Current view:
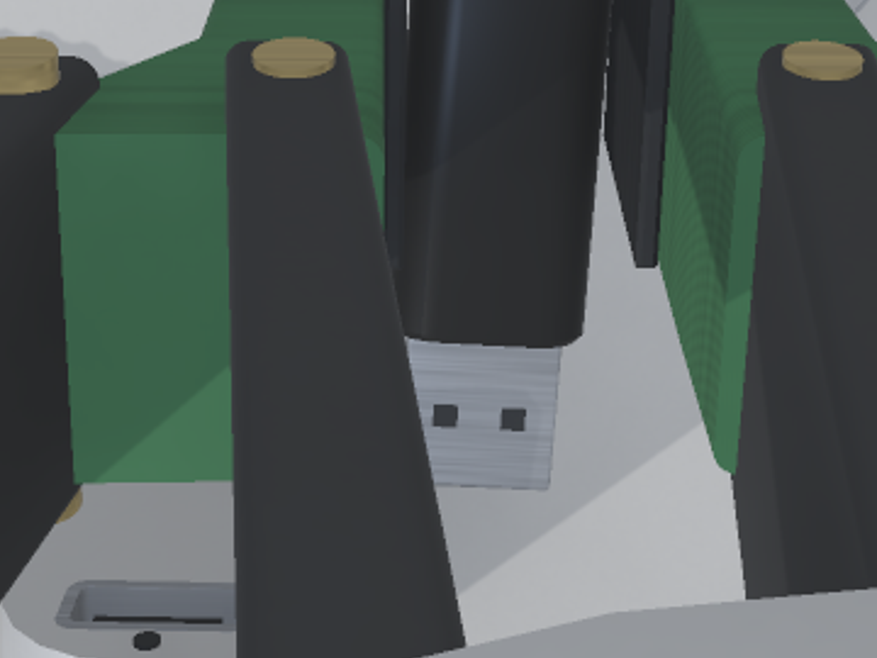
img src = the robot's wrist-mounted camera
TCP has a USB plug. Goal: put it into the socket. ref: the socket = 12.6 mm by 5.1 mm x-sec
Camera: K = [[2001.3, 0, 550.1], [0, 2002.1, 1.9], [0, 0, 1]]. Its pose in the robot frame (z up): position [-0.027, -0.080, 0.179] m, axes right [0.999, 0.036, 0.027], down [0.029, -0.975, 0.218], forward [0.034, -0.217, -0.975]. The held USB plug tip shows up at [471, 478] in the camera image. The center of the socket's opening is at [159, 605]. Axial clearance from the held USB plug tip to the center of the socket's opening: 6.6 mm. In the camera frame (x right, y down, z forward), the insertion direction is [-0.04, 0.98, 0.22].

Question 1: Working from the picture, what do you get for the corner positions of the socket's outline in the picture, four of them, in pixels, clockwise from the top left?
[81, 587], [247, 590], [239, 624], [67, 621]
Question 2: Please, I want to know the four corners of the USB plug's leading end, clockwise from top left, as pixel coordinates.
[395, 464], [544, 472], [549, 492], [396, 484]
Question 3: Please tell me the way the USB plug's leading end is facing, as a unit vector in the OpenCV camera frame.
[-0.08, 0.99, 0.11]
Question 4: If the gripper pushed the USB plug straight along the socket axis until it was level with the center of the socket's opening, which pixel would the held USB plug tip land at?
[469, 554]
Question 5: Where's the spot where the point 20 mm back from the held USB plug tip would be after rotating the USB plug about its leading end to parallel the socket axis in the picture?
[479, 238]
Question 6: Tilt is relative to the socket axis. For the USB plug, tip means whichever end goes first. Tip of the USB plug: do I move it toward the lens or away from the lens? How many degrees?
Away from the lens, 6°
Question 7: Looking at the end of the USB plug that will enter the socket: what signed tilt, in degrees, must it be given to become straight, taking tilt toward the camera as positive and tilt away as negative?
-6°
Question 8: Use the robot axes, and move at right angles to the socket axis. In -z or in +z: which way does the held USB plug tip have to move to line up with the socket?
+z
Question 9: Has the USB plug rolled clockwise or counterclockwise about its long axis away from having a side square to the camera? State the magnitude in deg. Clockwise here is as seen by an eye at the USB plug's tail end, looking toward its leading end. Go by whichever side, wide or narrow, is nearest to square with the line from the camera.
5° counterclockwise
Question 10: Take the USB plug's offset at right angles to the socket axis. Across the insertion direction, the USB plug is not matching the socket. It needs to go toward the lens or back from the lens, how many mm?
Toward the lens, 7.0 mm.
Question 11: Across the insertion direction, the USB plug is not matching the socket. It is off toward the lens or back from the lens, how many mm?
Back from the lens, 7.0 mm.
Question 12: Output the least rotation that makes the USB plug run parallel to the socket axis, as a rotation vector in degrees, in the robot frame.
[6, 0, 3]
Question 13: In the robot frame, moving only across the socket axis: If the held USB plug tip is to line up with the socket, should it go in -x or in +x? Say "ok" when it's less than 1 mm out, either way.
-x
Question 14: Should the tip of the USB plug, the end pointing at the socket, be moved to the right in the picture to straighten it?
Yes
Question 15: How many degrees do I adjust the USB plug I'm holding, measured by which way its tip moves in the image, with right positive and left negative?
3°
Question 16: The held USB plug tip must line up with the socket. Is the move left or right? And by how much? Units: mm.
23.8 mm left
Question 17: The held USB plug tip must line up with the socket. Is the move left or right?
left
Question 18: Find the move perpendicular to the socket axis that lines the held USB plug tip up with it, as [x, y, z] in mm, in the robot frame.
[-23.2, 0.0, 8.8]
